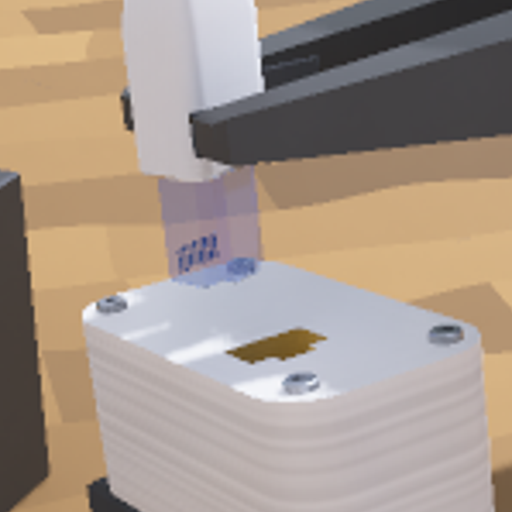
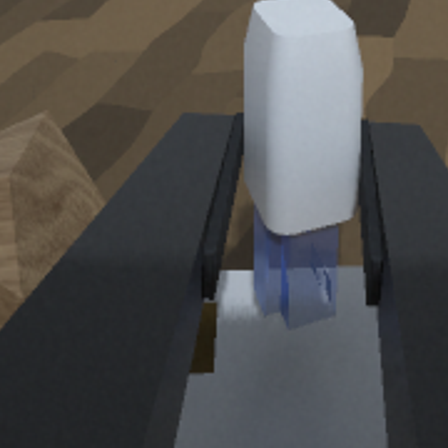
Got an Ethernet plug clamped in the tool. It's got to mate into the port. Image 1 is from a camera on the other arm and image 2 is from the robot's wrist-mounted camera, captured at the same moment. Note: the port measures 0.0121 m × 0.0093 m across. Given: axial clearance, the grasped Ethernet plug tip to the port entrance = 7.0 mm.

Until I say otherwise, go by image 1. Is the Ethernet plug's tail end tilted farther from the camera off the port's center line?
no
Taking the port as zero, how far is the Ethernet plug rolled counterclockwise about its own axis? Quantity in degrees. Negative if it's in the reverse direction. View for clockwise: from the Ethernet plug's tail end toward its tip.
16
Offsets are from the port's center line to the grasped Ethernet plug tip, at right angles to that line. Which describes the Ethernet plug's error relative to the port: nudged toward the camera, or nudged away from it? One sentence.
It's nudged away from the camera.
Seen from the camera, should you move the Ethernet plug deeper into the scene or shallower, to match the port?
Shallower
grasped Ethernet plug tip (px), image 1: [217, 271]
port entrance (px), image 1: [275, 345]
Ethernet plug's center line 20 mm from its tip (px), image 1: [200, 127]
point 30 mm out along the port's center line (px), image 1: [248, 117]
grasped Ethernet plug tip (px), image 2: [297, 292]
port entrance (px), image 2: [190, 336]
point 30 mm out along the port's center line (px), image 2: [195, 137]
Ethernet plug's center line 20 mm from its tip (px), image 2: [299, 160]
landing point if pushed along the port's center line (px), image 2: [294, 336]
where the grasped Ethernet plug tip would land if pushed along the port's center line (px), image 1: [223, 320]
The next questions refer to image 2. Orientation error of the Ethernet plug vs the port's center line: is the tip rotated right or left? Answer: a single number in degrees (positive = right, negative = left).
2
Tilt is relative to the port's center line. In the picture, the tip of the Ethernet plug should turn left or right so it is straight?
left
